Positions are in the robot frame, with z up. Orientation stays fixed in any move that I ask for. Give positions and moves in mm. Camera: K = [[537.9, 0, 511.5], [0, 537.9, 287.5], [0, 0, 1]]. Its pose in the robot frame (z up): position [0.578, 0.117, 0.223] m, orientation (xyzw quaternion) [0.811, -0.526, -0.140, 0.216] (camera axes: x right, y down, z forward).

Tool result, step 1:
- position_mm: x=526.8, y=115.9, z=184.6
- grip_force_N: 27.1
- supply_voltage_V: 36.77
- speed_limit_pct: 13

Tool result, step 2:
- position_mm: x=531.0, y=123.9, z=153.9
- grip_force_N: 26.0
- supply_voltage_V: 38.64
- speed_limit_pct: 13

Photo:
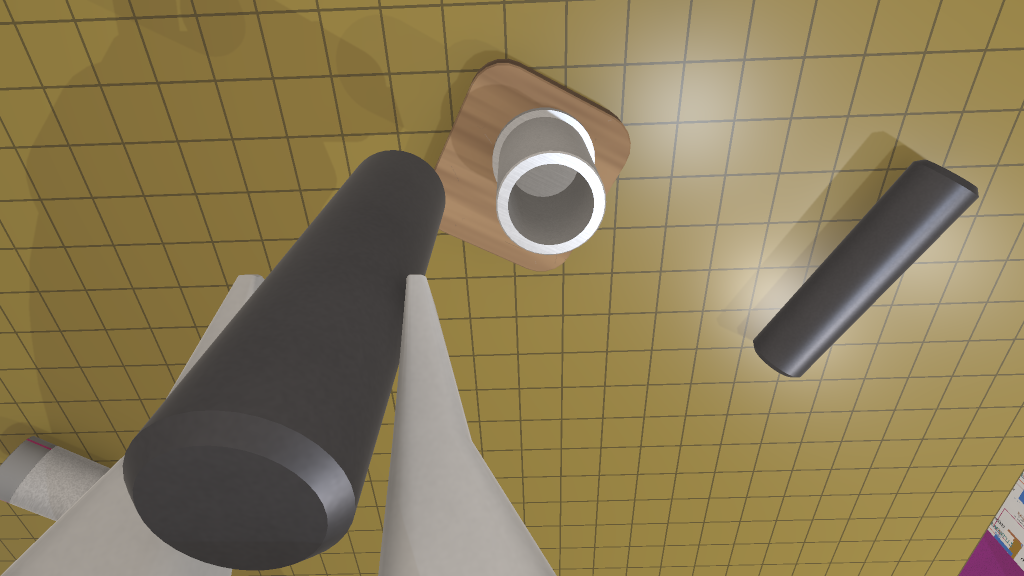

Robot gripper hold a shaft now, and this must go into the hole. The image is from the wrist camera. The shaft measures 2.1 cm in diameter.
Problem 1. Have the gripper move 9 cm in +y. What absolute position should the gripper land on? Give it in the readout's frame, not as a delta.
x=531.0, y=213.9, z=153.9

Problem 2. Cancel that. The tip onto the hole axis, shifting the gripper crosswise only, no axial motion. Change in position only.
x=8.0, y=-34.7, z=0.0

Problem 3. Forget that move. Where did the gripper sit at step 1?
x=526.8, y=115.9, z=184.6
